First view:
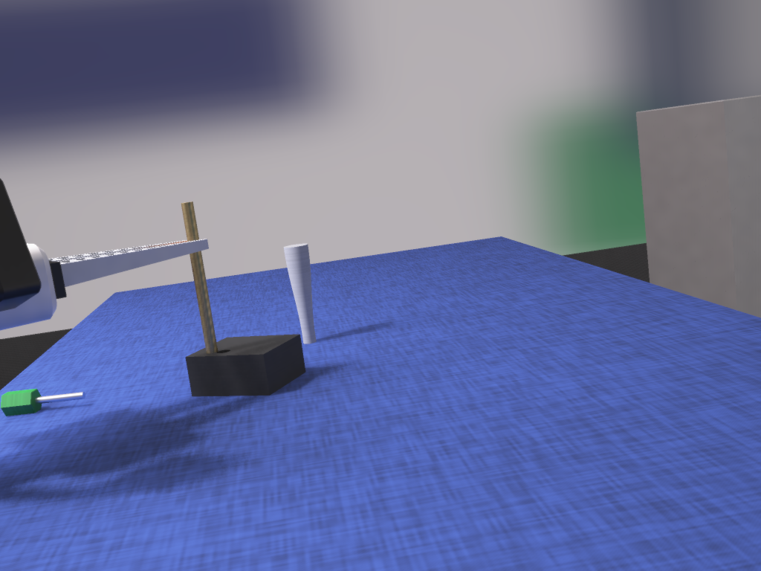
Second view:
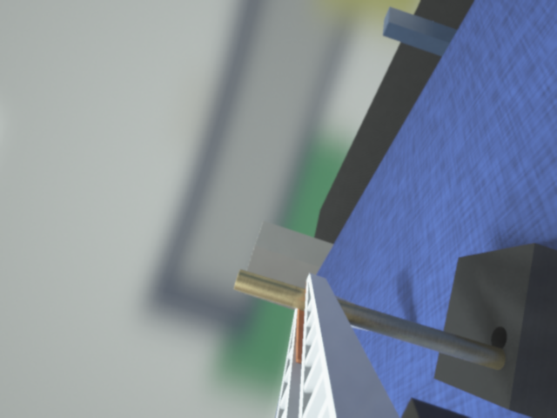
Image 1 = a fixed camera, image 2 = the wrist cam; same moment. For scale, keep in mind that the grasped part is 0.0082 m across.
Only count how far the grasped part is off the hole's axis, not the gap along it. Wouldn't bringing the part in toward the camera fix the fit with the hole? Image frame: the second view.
No
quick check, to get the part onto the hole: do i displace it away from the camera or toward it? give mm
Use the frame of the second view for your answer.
away from the camera, 3.0 mm
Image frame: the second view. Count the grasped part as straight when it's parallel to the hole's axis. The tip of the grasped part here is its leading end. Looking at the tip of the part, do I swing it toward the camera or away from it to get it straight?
Away
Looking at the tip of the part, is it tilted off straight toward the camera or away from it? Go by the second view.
Toward
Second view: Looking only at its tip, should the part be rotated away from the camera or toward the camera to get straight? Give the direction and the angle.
Away from the camera, 1.5°
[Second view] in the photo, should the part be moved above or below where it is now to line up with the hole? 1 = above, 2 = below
1
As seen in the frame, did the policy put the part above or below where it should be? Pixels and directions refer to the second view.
Below
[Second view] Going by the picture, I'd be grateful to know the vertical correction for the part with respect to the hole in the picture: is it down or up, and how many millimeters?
Up, 7.6 mm
